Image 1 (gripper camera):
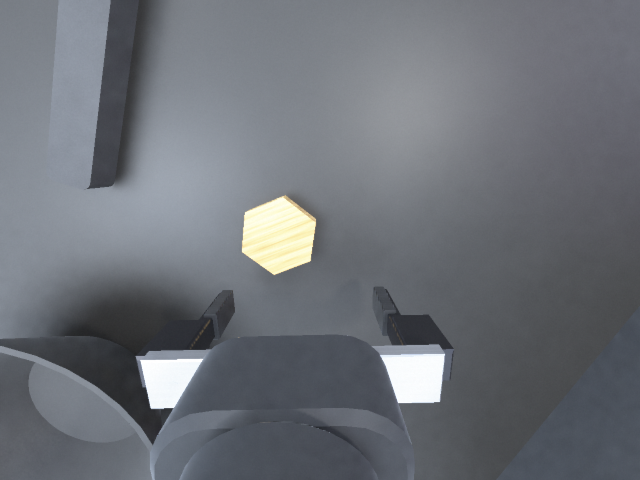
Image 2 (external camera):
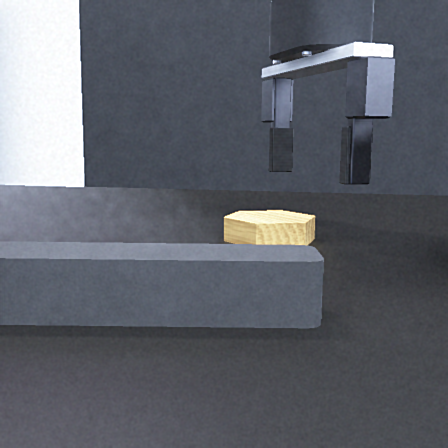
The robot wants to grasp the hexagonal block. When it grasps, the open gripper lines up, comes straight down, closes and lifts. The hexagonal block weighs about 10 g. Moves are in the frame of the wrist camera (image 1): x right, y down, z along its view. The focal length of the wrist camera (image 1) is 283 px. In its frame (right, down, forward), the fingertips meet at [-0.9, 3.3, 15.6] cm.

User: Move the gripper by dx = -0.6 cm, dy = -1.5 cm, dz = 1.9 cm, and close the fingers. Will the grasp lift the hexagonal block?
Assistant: No.

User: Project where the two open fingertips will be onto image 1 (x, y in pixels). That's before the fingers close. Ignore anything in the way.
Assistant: [233, 269] and [357, 267]

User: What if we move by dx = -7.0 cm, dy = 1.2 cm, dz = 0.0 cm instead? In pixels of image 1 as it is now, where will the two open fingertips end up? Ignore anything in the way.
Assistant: [106, 323] and [244, 320]

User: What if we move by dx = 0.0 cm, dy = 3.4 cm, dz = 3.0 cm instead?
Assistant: [248, 343] and [363, 340]
